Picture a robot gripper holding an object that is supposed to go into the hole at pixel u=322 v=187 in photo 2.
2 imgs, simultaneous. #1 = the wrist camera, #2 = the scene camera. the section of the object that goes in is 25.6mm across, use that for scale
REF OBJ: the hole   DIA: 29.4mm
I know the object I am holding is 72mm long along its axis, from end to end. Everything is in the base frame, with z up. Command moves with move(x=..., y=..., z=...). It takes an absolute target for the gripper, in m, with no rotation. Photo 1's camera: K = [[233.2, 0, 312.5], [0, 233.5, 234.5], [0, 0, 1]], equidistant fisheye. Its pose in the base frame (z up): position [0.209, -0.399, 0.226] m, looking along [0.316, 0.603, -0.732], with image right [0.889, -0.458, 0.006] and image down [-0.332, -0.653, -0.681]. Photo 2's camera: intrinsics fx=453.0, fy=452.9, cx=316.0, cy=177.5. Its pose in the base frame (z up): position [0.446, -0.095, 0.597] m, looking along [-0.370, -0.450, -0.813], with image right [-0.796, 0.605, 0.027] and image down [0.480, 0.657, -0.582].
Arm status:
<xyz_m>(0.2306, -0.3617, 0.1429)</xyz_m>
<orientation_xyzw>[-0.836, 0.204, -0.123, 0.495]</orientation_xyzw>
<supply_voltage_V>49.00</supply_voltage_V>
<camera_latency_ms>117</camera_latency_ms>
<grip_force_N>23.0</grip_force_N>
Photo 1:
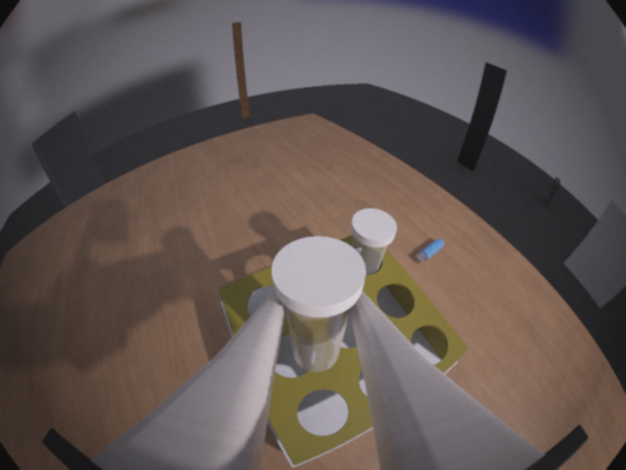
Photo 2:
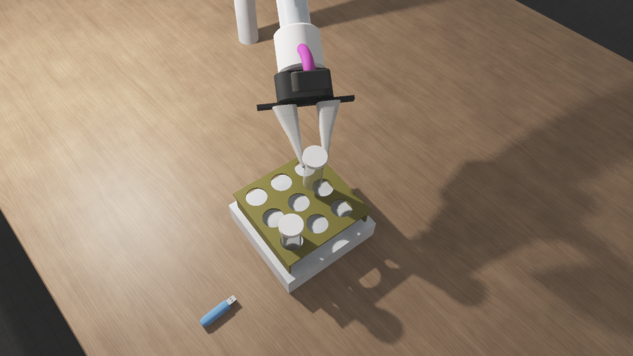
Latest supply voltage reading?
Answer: 49.00 V
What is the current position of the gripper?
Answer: (0.2306, -0.3617, 0.1429)
